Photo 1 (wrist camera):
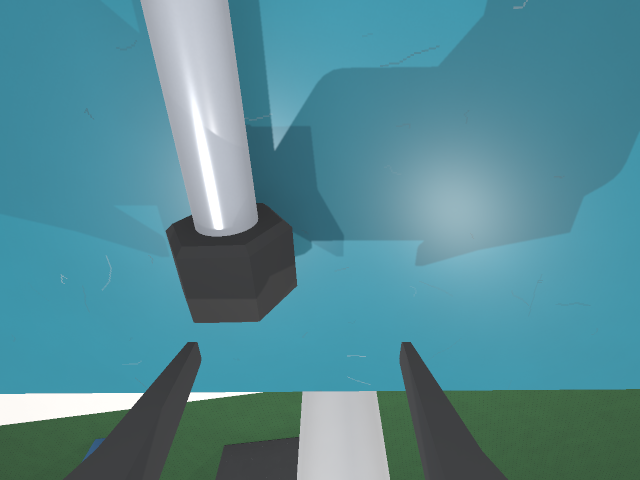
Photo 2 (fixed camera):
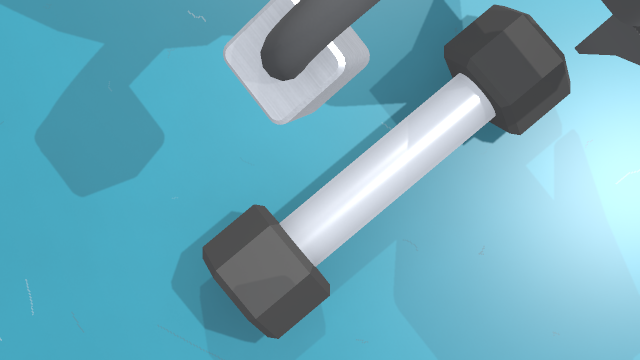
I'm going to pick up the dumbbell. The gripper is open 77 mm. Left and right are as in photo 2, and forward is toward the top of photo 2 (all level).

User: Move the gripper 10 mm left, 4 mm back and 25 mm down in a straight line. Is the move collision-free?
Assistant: No
